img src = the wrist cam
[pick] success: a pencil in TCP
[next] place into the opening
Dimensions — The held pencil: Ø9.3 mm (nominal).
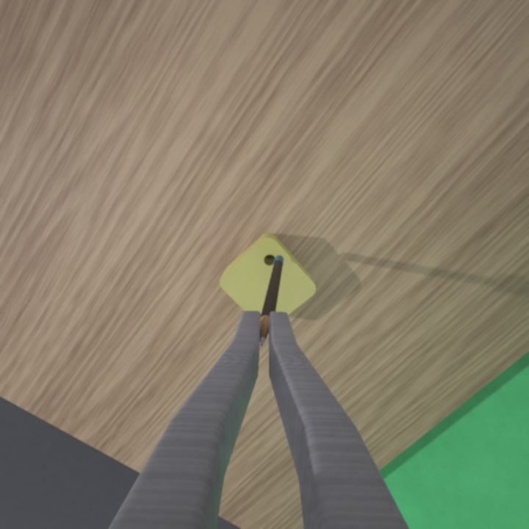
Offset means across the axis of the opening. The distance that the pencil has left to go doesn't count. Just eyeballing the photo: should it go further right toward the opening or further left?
It should go further left.
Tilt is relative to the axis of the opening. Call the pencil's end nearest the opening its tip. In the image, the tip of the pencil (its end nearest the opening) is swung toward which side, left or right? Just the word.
right
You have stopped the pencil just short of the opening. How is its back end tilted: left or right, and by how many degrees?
Left, 6.6°
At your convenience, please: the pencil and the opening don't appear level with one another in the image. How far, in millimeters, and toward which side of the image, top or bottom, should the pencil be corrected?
Toward the bottom, 3.4 mm
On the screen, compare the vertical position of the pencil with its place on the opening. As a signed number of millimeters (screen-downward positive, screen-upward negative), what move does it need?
+3.4 mm
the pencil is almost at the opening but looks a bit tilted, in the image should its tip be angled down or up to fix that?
its tip should be angled down.
